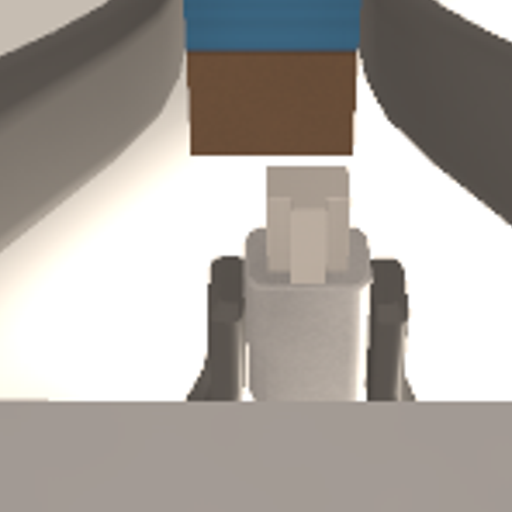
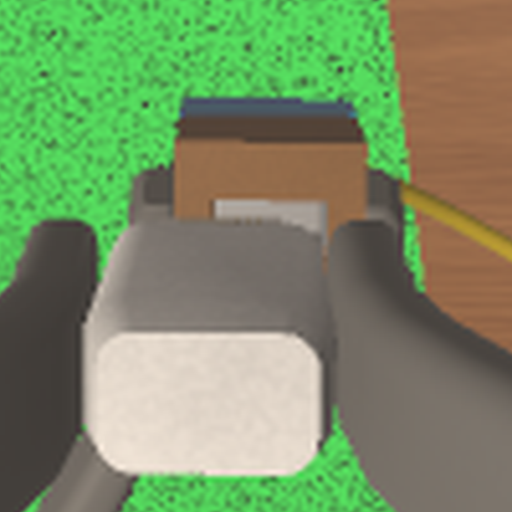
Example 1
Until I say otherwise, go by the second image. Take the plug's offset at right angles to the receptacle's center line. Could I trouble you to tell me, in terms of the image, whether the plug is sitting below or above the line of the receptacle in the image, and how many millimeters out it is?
Above, 2 mm

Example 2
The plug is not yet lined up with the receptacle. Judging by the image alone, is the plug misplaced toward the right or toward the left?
Toward the left

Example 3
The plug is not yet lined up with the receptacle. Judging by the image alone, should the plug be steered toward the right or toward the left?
Toward the right
